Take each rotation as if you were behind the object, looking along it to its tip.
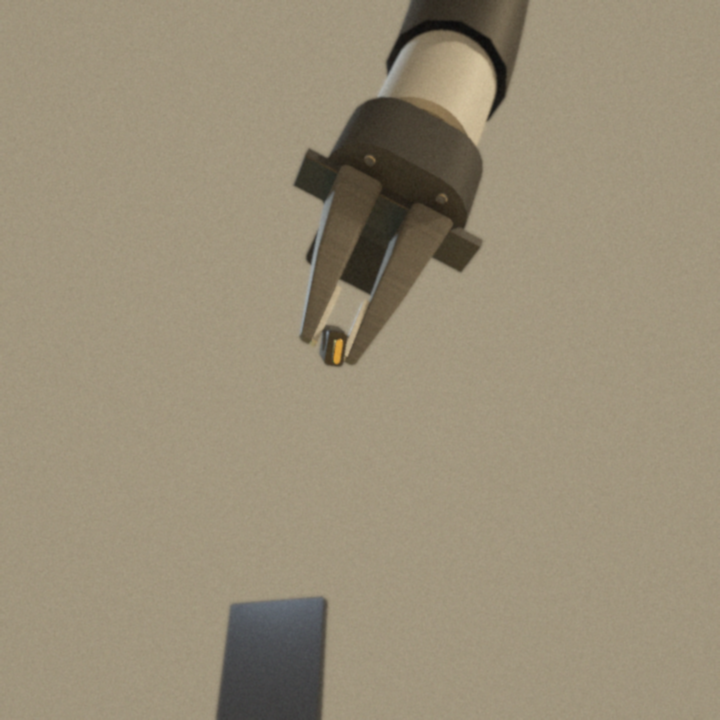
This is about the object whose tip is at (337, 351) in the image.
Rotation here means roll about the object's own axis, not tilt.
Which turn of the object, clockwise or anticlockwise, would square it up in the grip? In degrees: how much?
anticlockwise, 18 deg
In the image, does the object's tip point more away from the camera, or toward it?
toward
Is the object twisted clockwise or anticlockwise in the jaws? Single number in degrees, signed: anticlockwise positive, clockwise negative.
-18
